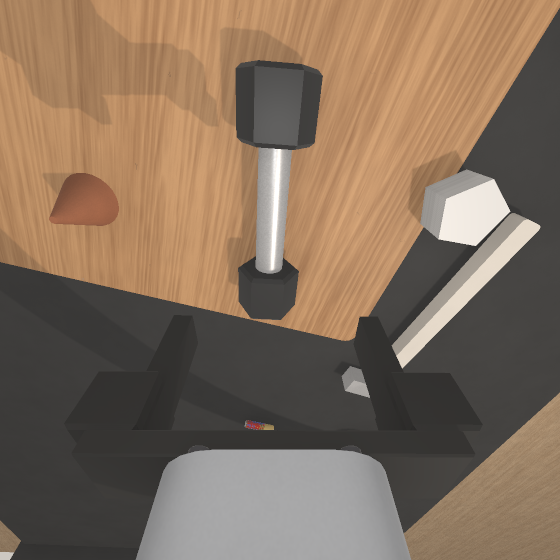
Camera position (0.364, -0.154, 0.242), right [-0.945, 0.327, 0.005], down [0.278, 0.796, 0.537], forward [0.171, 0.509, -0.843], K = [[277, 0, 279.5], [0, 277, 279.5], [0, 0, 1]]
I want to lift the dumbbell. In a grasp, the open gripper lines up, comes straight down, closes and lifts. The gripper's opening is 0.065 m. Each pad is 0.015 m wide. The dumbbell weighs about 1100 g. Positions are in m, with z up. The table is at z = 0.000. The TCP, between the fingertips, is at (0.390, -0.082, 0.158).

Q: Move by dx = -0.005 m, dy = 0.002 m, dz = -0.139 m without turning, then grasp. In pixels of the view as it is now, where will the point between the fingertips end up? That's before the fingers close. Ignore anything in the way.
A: (284, 213)

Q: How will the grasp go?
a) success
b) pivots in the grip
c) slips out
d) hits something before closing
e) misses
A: a

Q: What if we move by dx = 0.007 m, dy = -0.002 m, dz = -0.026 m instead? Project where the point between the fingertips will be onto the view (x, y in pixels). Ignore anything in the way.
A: (261, 293)

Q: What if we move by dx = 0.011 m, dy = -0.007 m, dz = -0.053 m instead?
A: (255, 261)
